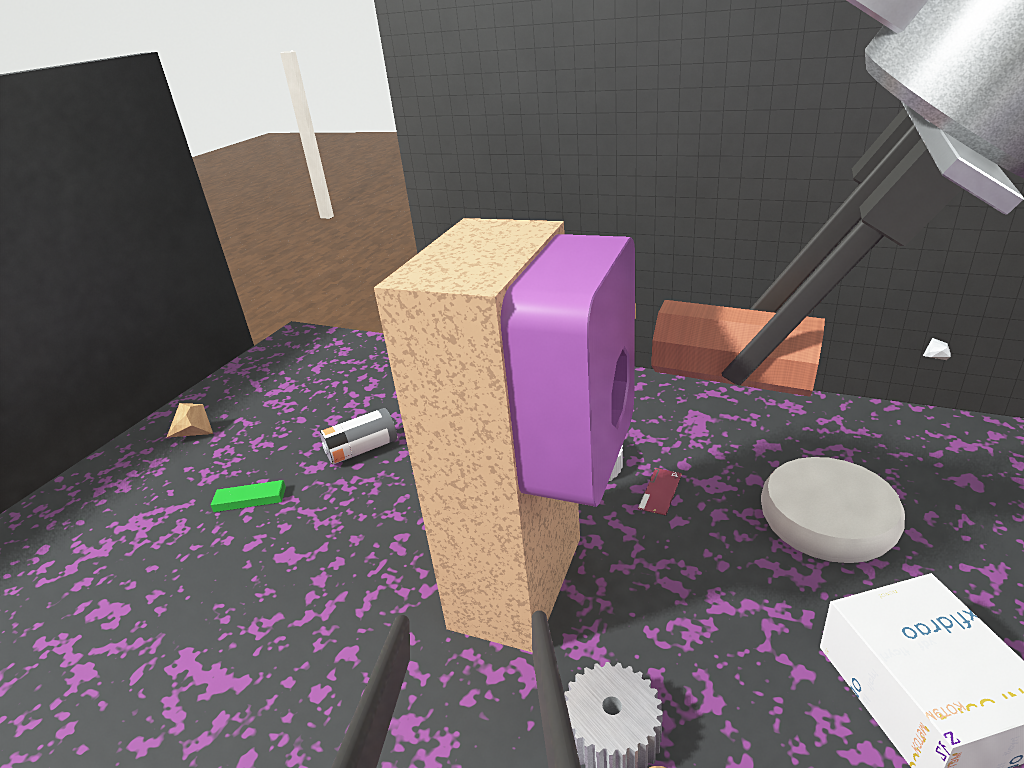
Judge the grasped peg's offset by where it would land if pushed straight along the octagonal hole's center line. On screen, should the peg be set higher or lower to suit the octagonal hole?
lower
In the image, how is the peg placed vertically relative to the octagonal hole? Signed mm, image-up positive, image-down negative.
+26 mm
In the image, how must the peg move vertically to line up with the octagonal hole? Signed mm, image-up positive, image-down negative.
-26 mm
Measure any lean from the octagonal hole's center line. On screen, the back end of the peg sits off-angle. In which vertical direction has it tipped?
Down
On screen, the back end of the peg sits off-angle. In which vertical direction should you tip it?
Up
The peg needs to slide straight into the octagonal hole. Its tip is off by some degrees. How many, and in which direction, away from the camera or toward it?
2 degrees, away from the camera.
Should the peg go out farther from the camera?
No
